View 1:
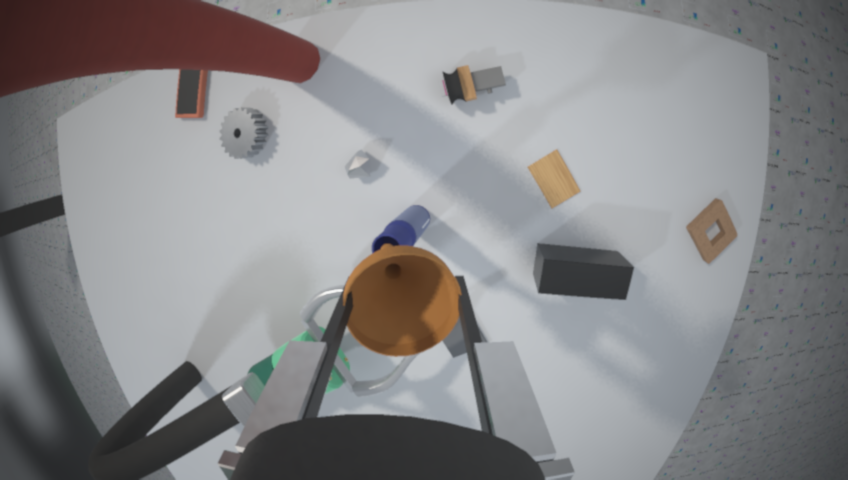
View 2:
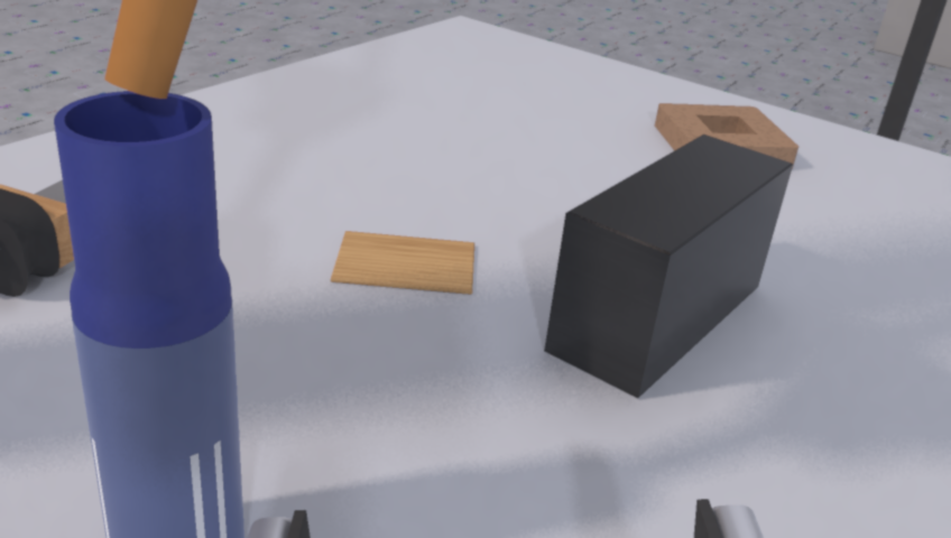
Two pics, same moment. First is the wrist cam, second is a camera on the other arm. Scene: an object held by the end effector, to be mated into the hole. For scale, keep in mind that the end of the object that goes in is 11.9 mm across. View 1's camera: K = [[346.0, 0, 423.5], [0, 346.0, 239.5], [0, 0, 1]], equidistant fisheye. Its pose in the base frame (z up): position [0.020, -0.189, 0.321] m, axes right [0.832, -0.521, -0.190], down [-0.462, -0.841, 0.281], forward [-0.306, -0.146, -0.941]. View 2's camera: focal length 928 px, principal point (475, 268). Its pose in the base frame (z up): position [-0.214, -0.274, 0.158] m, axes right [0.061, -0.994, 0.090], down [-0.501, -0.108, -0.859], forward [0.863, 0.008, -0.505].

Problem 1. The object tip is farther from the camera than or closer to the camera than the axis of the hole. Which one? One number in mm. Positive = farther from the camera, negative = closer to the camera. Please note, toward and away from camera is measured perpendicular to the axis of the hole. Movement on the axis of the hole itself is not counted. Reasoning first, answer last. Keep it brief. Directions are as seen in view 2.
View 2: tip at (136, 88), hole at (134, 116)
View 1: tip at (387, 250), hole at (387, 249)
Let g be the gap along the axis, d the offset away from view 2's camera, and s the offset to the right in view 2
s ≈ 0.6 mm
In view 2 it looks 4.4 mm out along the axis: 0.93 g + 0.37 d = 4.4
In view 1 it looks 0.1 mm out along the axis: 0.42 g - 0.9 d - 0.11 s = 0.1
Solving: g = 4.1 mm, d = 1.7 mm
Answer: +1.7
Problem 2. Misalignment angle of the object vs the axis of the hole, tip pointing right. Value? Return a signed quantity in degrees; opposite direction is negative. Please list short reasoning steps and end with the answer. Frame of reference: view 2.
Tip at (136, 88)
10 mm back along its center line: (152, 26)
If it were straight, that would be at (129, 25)
The difference has a component of 23.0 px right
At about 6.9 px/mm, that's 23.0 / 6.9 = 3.3 mm
Its back end leans asin(3.3 / 10) = 19° that way, so its tip points left
Answer: -19
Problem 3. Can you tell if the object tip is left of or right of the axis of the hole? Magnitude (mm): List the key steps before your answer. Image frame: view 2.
Tip at (136, 88), hole at (134, 116)
Gap along the axis ≈ 4.0 mm
Pushed straight in, it lands at (138, 112)
Its miss has a component of 4.3 px right
Scale that way ≈ 6.68 px/mm
Offset = 4.3 / 6.68 = 0.6 mm
Answer: 0.6 mm right
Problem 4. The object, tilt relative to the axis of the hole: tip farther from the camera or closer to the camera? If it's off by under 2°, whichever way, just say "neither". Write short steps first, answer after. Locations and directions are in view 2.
If it were straight, the object would be seen about 70° from end-on
It's seen about 82° from end-on
Its back end leans 82 - 70 = 12° farther from the camera, so its tip points closer to the camera
Answer: closer
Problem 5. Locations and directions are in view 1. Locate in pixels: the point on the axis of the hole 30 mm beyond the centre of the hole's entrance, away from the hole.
(373, 264)
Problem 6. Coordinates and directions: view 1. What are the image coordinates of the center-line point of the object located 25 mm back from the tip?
(391, 264)
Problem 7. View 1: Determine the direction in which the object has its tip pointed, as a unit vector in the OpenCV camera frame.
[-0.19, -0.32, 0.93]
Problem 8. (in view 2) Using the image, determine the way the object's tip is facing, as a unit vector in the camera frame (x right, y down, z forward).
[-0.34, 0.92, 0.21]
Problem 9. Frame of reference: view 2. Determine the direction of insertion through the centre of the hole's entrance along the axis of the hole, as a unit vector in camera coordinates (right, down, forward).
[-0.09, 0.86, 0.50]
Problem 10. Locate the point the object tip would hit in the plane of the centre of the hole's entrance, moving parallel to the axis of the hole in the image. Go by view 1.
(389, 248)
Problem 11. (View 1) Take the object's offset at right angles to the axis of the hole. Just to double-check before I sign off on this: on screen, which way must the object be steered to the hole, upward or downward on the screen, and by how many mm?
Downward, 1.1 mm
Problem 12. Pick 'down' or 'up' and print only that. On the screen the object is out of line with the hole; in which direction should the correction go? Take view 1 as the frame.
down
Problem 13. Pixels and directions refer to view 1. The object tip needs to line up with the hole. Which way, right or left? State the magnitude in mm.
1.5 mm left
